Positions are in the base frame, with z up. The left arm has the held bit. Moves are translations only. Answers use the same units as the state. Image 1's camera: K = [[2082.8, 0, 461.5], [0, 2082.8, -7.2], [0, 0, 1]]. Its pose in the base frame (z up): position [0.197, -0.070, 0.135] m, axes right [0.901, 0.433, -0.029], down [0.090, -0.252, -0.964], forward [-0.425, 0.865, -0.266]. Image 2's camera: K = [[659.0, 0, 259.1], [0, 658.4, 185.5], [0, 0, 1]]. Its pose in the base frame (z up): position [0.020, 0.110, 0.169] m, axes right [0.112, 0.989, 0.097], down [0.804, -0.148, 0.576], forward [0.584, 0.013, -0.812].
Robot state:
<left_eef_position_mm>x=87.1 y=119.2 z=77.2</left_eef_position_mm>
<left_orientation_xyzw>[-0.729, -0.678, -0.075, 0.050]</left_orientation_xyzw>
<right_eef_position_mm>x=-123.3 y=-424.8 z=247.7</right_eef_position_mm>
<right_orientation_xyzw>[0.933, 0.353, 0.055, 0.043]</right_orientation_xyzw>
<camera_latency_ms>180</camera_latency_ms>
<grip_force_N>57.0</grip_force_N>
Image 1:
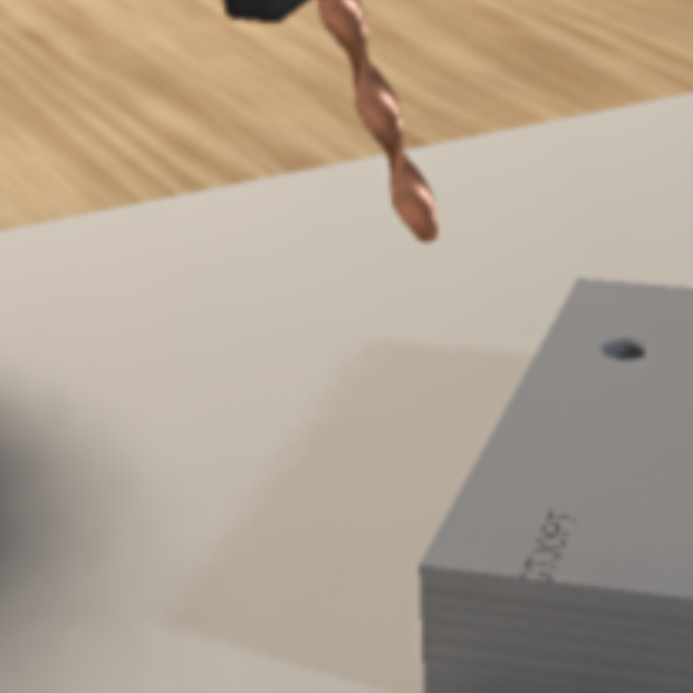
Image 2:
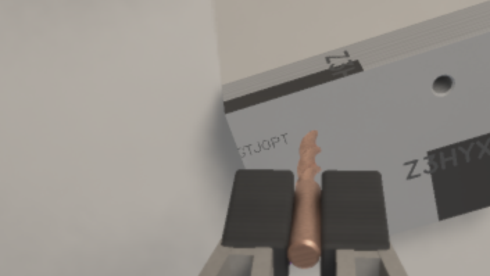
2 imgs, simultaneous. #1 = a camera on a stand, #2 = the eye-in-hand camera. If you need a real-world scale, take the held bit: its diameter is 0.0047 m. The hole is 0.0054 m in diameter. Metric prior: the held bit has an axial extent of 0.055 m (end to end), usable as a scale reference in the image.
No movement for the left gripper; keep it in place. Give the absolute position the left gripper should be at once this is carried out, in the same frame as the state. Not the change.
x=87.1 y=119.2 z=77.2
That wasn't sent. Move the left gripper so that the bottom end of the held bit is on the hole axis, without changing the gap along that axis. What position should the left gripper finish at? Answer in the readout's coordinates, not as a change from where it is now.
x=95.4 y=158.7 z=77.2
